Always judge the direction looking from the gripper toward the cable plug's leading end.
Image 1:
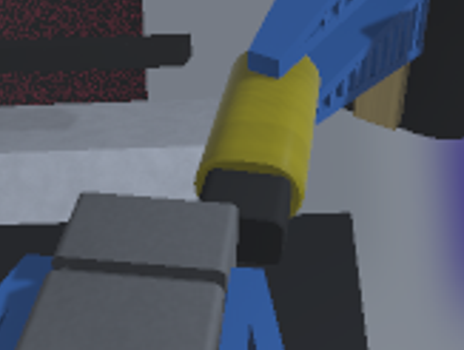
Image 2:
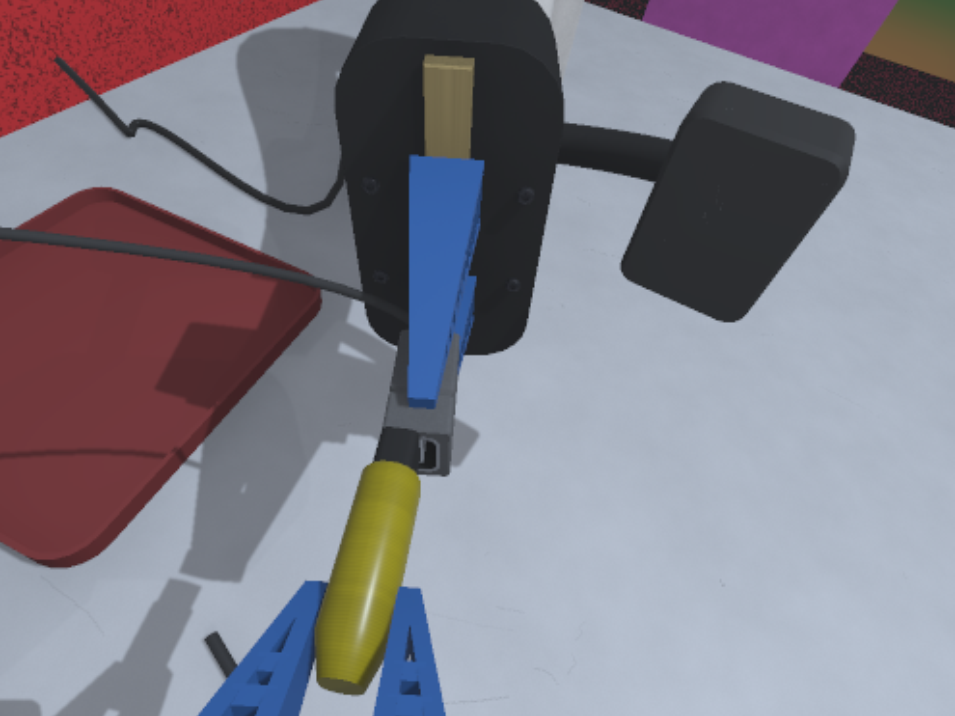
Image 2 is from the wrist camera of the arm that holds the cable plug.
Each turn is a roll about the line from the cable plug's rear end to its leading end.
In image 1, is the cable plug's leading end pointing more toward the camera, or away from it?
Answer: Toward

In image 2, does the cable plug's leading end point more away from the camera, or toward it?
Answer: Away
